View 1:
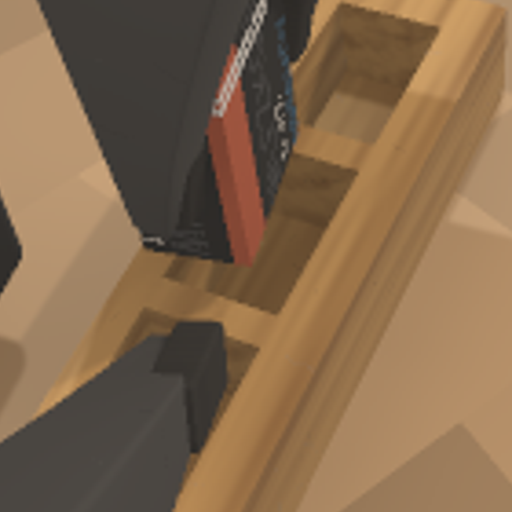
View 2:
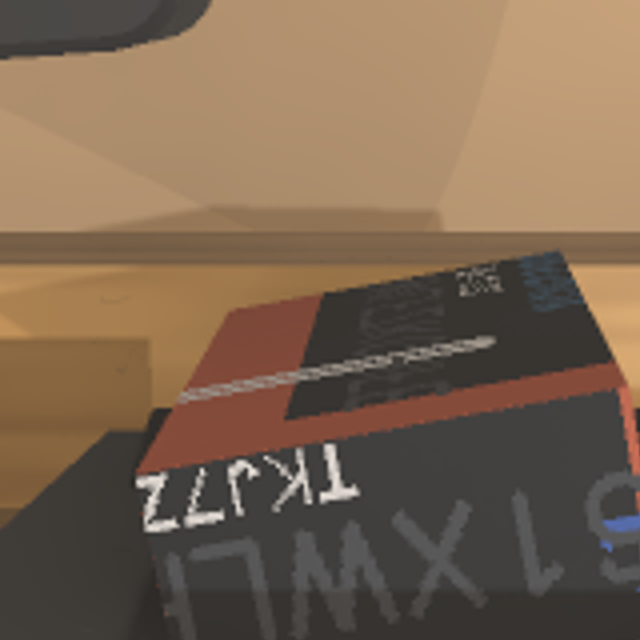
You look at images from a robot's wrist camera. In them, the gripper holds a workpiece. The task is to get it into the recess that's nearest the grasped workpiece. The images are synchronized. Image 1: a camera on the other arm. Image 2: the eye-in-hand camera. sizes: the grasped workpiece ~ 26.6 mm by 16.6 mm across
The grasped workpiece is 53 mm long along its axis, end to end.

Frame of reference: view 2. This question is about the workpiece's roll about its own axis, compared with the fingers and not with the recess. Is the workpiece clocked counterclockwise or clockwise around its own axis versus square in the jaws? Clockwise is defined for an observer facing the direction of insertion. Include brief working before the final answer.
Across its tip, its midline runs from (250, 410) to (577, 351)
Square in the fingers, that would run from (246, 381) to (579, 381)
So it's rolled about 10° counterclockwise
=> counterclockwise
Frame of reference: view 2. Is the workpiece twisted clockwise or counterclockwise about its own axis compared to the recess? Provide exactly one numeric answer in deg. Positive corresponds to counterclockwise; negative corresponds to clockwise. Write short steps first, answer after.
Across its tip, its midline runs from (250, 410) to (577, 351)
Matched to the recess, that would run from (246, 381) to (579, 381)
So it's rolled about 10° counterclockwise
=> 10
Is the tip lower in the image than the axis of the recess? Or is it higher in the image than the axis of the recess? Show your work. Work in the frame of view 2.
Tip at (413, 381), recess at (400, 452)
Gap along the axis ≈ 3.8 mm
Pushed straight in, it lands at (413, 371)
Its miss has a component of 80.5 px up in the image
Scale that way ≈ 11.92 px/mm
Offset = 80.5 / 11.92 = 6.8 mm
=> higher
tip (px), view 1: (223, 189)
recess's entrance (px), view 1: (262, 222)
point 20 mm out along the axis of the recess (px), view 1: (247, 133)
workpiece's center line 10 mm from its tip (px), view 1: (214, 144)
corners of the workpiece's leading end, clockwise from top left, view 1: (198, 118), (298, 132), (251, 266), (144, 249)
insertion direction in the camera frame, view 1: [-0.01, 0.60, 0.80]
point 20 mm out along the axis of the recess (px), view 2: (397, 517)
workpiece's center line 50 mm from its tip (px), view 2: (409, 564)
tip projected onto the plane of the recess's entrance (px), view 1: (226, 205)
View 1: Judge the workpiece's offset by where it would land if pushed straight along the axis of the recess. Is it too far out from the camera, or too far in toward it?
Too far out from the camera, 4.8 mm.
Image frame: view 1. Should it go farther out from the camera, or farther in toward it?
Farther in toward the camera, 4.8 mm.
